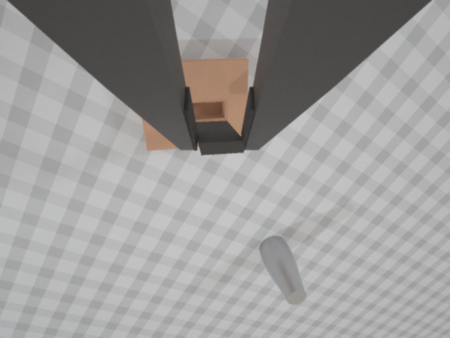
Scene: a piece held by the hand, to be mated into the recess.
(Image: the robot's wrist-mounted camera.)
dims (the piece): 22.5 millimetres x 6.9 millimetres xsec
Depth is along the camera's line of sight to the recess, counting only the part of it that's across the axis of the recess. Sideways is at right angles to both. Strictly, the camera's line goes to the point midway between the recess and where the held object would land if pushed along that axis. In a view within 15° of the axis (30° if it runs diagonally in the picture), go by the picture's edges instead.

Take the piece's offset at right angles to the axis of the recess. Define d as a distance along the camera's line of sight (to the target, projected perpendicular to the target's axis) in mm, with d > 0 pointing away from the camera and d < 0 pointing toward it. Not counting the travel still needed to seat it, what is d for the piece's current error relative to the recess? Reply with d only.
4.0
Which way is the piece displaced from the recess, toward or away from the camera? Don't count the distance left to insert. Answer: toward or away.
away
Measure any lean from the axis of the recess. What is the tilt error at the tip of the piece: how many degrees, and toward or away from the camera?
3° away from the camera
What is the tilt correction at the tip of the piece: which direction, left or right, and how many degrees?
Right, 2°
